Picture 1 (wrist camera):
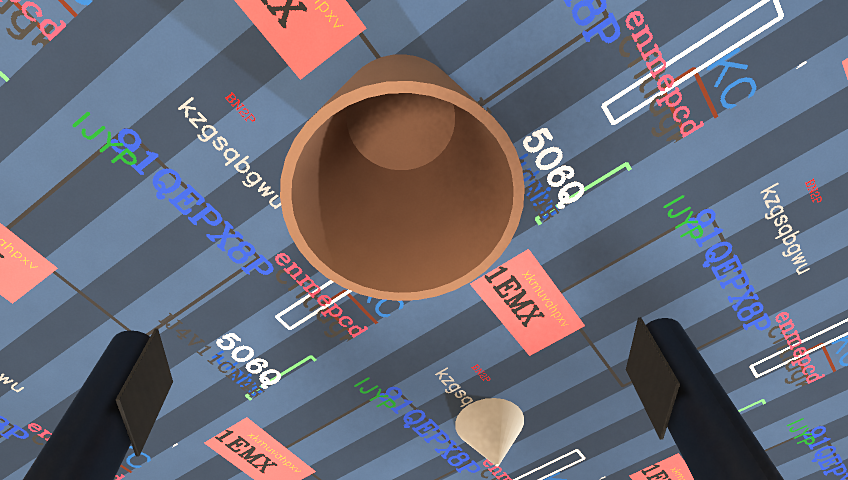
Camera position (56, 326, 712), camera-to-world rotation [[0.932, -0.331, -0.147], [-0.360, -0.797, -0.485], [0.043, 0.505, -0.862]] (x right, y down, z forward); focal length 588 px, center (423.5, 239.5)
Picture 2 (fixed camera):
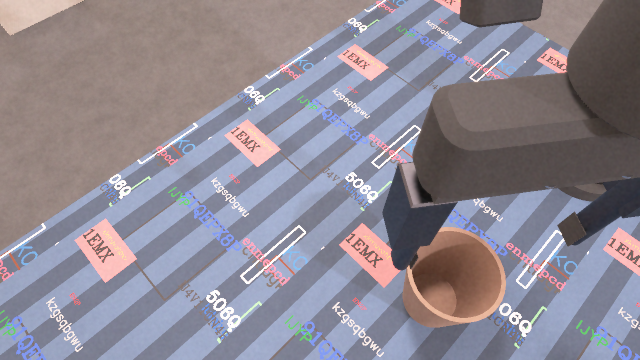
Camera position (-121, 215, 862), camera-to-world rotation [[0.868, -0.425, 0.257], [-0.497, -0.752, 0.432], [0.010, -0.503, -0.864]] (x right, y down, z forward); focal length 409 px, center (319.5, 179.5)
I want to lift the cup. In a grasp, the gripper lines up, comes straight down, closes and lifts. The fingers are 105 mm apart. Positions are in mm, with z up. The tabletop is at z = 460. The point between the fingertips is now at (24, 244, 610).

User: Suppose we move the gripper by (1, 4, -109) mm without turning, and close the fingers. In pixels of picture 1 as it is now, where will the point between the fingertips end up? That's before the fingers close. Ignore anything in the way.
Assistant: (398, 150)

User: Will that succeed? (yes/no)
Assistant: yes
